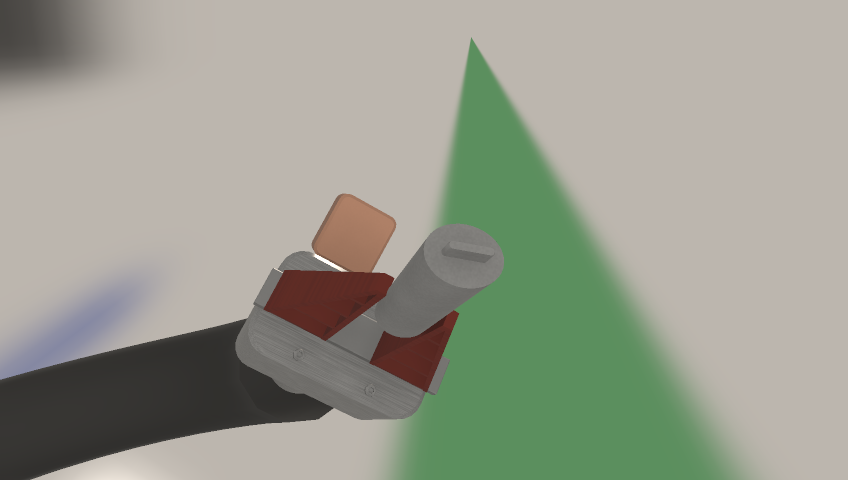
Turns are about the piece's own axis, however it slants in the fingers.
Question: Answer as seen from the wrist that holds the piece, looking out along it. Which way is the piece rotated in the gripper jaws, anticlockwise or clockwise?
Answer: Clockwise
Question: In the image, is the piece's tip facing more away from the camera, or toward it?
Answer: Toward
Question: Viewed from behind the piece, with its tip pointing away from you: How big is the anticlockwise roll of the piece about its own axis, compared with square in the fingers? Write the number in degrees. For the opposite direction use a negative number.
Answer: -17.6
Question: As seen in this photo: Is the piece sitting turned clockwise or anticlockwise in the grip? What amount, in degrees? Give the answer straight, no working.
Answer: Anticlockwise, 17.6°
